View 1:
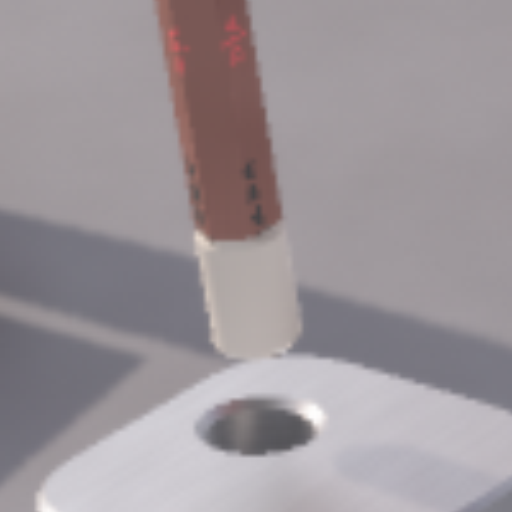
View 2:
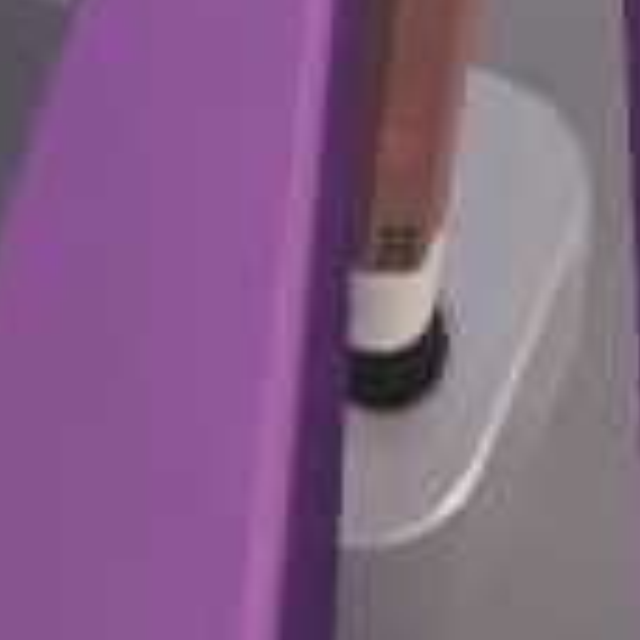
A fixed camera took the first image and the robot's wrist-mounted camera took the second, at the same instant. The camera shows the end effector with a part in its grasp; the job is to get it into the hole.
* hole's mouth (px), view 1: (260, 425)
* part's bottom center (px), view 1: (259, 343)
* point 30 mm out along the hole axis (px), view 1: (246, 161)
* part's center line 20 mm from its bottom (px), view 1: (229, 170)
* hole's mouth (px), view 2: (384, 340)
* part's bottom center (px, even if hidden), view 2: (378, 304)
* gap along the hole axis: 9.2 mm
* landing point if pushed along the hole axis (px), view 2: (382, 346)
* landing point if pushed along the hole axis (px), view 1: (263, 423)
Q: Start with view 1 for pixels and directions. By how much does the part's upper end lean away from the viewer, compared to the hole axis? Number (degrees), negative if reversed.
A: -1
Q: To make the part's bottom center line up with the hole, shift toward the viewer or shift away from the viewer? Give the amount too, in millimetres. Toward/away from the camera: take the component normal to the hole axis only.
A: toward, 0.4 mm
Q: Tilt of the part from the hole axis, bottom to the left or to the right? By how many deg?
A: right, 6 degrees
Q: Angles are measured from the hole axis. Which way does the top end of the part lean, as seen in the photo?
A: Left
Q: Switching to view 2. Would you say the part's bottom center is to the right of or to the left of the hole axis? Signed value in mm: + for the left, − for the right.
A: +0.3
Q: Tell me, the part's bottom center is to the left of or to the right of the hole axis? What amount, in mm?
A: left, 0.3 mm
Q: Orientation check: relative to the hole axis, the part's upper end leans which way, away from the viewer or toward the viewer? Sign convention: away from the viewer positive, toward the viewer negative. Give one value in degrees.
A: +2
